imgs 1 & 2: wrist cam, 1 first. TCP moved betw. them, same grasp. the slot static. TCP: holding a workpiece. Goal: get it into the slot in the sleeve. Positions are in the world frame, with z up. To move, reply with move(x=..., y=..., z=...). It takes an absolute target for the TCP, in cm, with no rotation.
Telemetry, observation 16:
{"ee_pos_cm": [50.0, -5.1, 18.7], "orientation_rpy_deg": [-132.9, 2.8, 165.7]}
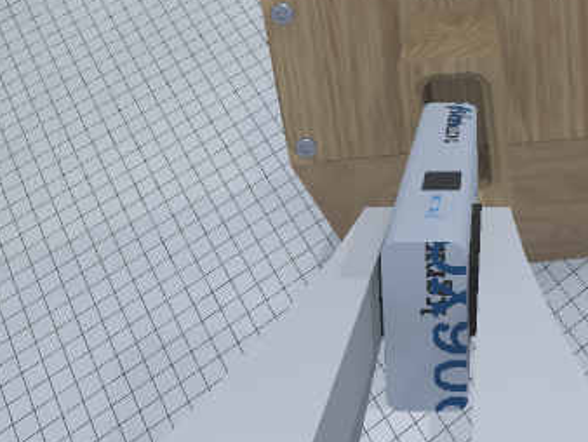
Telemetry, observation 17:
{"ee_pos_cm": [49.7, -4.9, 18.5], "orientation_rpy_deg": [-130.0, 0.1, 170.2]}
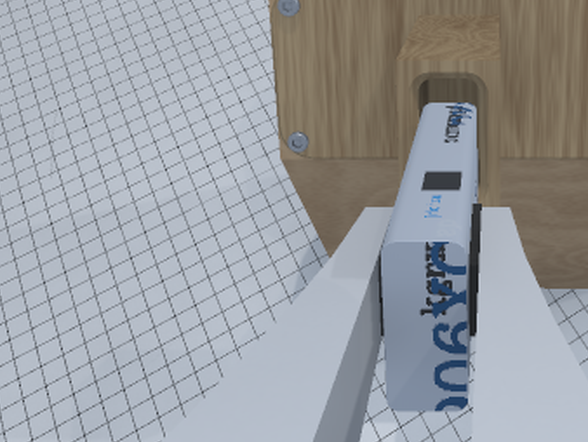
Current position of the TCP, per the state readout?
[49.7, -4.9, 18.5]

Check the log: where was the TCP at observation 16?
[50.0, -5.1, 18.7]

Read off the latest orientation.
[-130.0, 0.1, 170.2]
